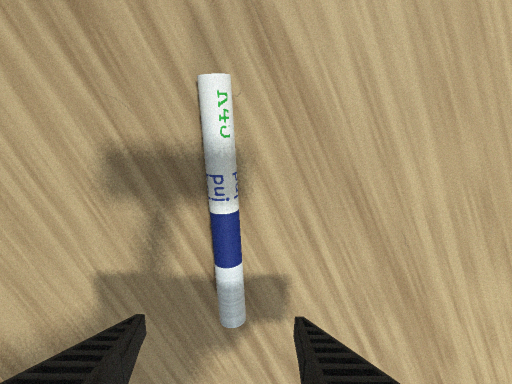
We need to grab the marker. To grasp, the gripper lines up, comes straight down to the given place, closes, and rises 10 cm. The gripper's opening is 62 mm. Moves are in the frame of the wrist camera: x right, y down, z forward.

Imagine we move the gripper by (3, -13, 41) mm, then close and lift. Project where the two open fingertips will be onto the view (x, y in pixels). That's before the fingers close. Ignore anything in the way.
(179, 267) and (289, 269)

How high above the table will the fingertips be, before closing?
14 mm

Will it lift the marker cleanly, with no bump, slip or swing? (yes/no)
no

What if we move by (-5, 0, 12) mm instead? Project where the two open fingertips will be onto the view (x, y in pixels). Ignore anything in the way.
(143, 313) and (278, 315)

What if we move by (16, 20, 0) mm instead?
(183, 373) and (330, 374)

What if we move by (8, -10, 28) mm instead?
(182, 279) and (302, 282)

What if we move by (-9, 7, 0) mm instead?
(123, 342) and (271, 344)

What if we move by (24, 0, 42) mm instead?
(216, 290) and (325, 292)

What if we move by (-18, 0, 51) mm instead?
(147, 285) and (252, 286)
